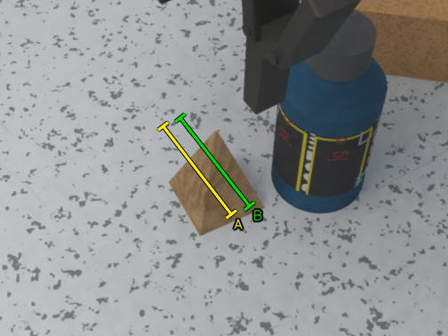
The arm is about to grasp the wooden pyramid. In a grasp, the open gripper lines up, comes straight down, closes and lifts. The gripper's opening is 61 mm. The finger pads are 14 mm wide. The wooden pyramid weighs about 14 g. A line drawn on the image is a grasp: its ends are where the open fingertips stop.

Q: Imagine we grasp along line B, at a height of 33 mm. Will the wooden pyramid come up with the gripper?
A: Yes
